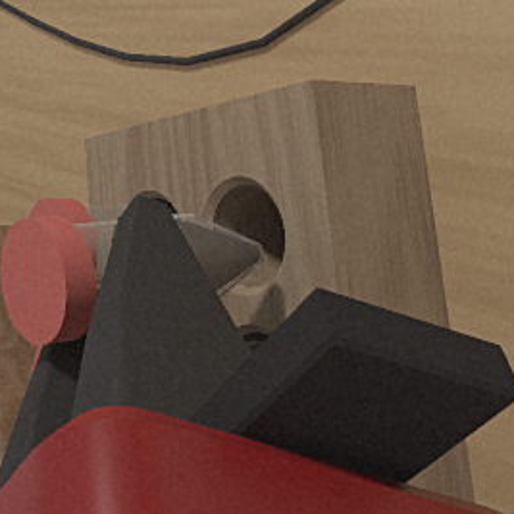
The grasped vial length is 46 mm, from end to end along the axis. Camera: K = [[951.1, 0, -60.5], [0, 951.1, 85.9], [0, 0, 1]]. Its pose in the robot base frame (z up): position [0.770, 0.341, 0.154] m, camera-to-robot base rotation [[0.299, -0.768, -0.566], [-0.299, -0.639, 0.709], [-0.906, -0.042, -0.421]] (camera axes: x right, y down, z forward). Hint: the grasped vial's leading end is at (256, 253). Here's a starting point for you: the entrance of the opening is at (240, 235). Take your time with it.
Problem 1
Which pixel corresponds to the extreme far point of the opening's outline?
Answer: (206, 237)
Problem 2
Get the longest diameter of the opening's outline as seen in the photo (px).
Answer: 104 px
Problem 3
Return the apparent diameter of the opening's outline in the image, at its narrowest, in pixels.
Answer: 71 px
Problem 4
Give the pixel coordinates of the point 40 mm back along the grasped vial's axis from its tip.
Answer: (62, 277)
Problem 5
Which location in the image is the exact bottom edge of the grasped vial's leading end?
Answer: (257, 265)
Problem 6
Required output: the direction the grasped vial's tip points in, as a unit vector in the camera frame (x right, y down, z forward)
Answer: [0.90, -0.02, 0.44]
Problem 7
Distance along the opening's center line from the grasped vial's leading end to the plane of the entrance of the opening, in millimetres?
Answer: 7.0 mm
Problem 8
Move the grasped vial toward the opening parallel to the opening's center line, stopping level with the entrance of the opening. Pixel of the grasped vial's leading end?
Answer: (286, 252)
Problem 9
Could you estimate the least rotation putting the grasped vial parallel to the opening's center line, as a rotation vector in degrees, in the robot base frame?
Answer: [-3, 2, 0]
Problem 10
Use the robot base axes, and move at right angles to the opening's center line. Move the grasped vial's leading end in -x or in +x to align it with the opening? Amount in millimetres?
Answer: -x, 6.3 mm
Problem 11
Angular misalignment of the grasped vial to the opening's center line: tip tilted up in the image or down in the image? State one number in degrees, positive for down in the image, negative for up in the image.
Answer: -3.4
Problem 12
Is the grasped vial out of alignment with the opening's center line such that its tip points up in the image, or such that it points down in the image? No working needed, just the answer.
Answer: Up
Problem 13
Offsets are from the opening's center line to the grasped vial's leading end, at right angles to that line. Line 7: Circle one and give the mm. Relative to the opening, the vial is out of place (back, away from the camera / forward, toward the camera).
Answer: Forward, toward the camera, 11.1 mm
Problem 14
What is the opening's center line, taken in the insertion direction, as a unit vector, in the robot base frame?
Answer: [0.00, 0.00, -1.00]
